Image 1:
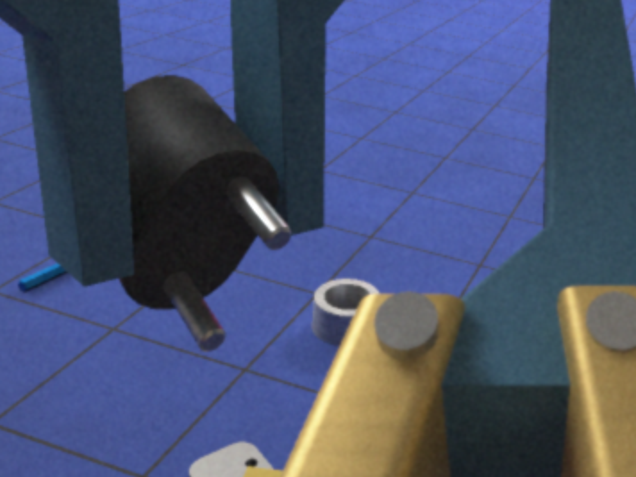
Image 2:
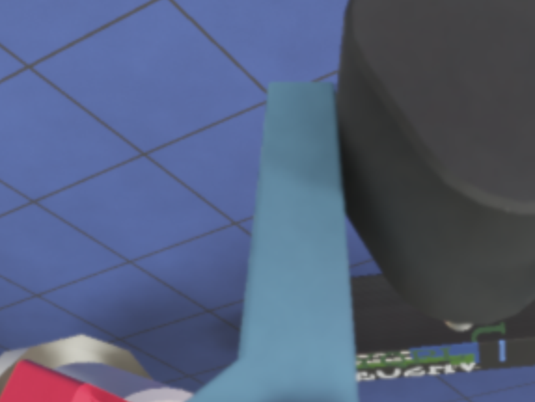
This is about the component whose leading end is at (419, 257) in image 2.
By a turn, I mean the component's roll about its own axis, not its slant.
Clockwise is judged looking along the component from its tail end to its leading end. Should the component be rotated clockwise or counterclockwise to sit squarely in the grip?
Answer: clockwise
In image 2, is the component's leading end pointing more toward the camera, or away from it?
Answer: away
